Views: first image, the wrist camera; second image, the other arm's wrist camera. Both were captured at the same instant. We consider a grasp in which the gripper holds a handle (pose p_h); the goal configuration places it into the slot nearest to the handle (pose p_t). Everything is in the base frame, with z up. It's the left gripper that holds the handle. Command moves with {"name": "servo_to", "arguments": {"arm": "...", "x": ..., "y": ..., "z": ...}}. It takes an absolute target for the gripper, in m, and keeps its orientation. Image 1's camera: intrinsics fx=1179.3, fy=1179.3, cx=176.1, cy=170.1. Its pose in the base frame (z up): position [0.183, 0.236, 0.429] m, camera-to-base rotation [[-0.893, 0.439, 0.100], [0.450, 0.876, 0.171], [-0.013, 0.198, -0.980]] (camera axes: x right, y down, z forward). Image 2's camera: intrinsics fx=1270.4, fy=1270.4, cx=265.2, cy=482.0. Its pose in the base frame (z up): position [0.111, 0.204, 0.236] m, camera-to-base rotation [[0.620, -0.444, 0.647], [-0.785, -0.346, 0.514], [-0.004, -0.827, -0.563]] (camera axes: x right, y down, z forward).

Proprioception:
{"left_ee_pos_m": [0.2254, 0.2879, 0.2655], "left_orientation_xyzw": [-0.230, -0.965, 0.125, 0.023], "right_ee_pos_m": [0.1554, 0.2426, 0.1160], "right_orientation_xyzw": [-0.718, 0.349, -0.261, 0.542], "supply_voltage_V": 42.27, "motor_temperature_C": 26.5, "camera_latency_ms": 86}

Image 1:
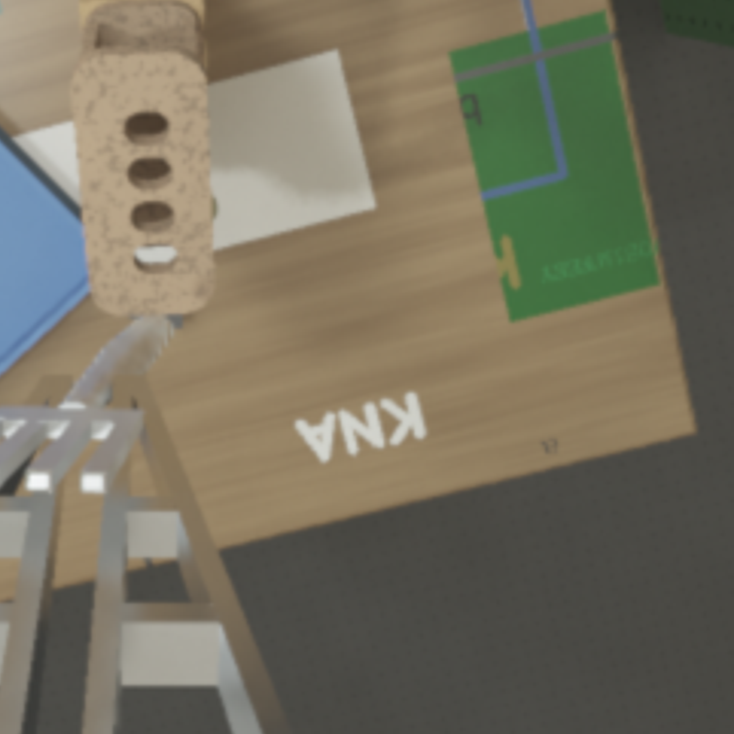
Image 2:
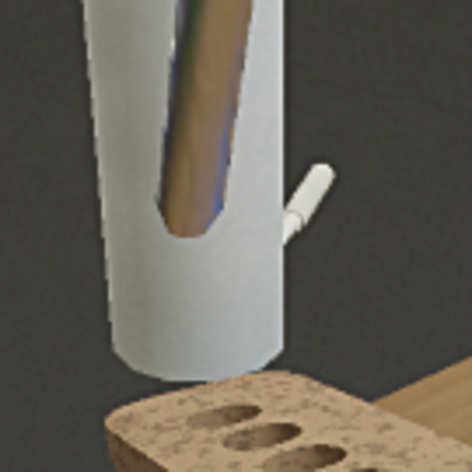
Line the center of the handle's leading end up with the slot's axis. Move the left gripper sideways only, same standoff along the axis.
{"name": "servo_to", "arguments": {"arm": "left", "x": 0.2239, "y": 0.2847, "z": 0.2664}}
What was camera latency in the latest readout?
86 ms
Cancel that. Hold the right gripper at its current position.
{"name": "servo_to", "arguments": {"arm": "right", "x": 0.1554, "y": 0.2426, "z": 0.1160}}
